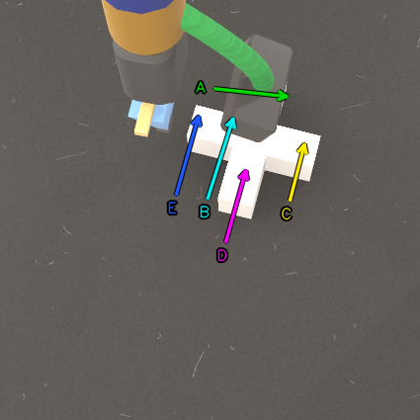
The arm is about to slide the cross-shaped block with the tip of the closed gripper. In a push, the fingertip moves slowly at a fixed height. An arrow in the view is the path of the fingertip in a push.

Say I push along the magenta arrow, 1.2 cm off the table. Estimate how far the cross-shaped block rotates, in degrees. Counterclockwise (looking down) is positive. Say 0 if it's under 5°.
0
